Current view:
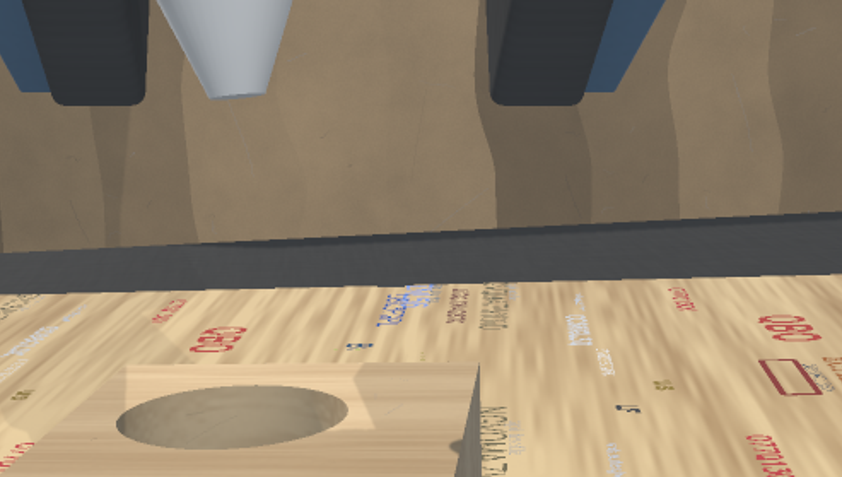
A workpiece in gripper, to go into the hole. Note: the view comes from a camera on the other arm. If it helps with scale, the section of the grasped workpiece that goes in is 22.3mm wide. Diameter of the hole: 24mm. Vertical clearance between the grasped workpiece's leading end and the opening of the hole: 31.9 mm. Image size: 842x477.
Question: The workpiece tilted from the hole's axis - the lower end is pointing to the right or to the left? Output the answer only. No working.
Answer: right
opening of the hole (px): [232, 415]
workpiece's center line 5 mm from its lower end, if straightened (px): [234, 45]
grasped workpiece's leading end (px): [237, 96]
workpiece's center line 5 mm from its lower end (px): [232, 45]
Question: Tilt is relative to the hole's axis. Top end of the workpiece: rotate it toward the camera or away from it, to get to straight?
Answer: Toward
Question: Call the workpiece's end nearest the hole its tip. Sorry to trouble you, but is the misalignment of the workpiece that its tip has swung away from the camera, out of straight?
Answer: No
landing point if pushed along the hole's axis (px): [256, 404]
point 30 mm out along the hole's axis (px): [212, 120]
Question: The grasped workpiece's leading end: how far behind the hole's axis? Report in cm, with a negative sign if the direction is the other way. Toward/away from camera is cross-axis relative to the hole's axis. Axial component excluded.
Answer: +0.35
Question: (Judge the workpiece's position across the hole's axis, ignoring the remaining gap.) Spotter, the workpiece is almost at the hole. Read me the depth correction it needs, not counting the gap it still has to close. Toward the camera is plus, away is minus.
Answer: +3.5 mm
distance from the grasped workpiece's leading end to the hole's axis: 0.44 cm
